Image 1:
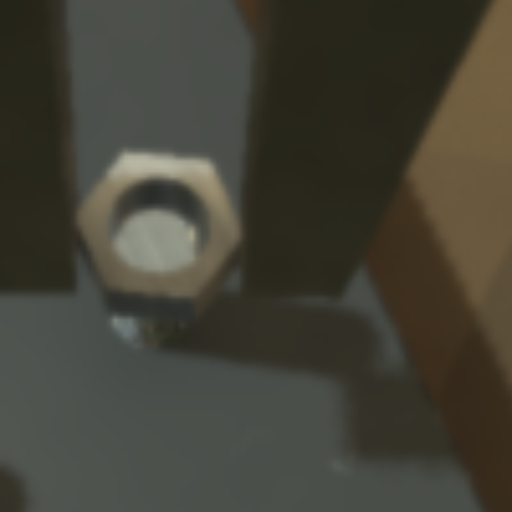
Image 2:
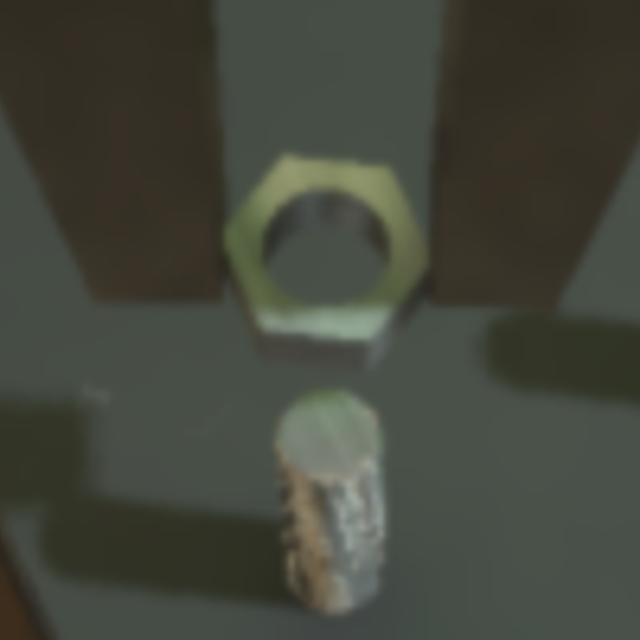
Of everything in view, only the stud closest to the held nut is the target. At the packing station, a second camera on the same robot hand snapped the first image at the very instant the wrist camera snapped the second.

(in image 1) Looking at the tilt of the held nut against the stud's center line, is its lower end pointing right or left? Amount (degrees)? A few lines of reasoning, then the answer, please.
Lower end at (159, 254)
10 mm back along its center line: (159, 194)
If it were straight, that would be at (165, 212)
The difference has a component of 5.3 px left
At about 15.99 px/mm, that's 5.3 / 15.99 = 0.3 mm
Its upper end leans asin(0.3 / 10) = 2° that way, so its lower end points right
So: Right, 2°

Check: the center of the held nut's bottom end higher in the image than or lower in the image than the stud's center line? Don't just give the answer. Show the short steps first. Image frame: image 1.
Lower end at (159, 254), stud at (156, 247)
Gap along the axis ≈ 11.2 mm
Pushed straight on, it lands at (153, 295)
Its miss has a component of 48.0 px toward the bottom of the picture
Scale that way ≈ 13.59 px/mm
Offset = 48.0 / 13.59 = 3.5 mm
So: Lower

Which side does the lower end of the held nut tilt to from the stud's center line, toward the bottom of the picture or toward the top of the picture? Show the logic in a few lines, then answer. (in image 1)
Lower end at (159, 254)
10 mm back along its center line: (159, 194)
If it were straight, that would be at (165, 212)
The difference has a component of 18.4 px toward the top of the picture
At about 15.43 px/mm, that's 18.4 / 15.43 = 1.2 mm
Its upper end leans asin(1.2 / 10) = 7° that way, so its lower end points toward the bottom of the picture
So: Down
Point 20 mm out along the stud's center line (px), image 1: (167, 163)
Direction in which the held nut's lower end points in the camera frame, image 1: [-0.04, 0.29, 0.96]
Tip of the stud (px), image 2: (327, 434)
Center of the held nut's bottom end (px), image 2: (326, 284)
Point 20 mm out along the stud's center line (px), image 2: (316, 262)
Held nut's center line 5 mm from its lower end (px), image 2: (326, 248)
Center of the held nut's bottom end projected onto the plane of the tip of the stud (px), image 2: (331, 377)
